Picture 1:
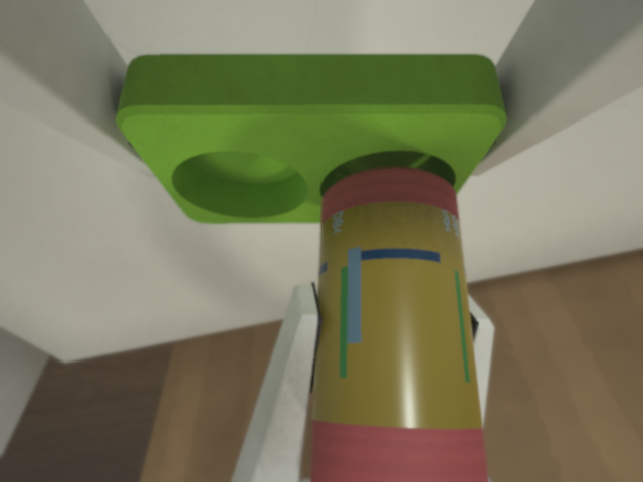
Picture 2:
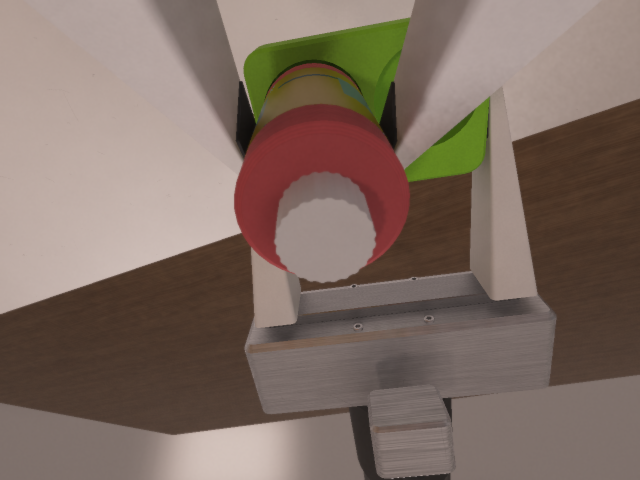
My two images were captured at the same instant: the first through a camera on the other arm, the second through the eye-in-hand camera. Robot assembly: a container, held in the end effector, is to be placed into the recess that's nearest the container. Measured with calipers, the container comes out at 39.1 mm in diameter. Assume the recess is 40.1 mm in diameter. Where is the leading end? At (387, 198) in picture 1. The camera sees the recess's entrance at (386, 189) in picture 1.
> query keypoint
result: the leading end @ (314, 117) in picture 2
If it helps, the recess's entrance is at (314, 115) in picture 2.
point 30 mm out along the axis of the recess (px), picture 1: (394, 285)
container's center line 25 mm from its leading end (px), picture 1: (389, 279)
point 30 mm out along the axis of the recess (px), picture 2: (312, 140)
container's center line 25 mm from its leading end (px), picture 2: (316, 138)
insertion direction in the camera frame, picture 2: [0.01, -0.54, 0.84]
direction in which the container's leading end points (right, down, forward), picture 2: [-0.04, -0.55, 0.84]
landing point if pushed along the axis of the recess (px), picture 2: (314, 115)
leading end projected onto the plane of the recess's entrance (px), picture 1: (386, 189)
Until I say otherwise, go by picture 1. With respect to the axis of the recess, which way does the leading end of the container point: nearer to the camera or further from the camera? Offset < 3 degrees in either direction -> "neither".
neither
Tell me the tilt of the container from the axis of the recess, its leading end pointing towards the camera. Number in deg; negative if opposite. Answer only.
-1
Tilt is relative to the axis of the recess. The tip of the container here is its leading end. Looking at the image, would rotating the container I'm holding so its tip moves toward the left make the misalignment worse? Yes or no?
No
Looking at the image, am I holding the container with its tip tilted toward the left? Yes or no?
No
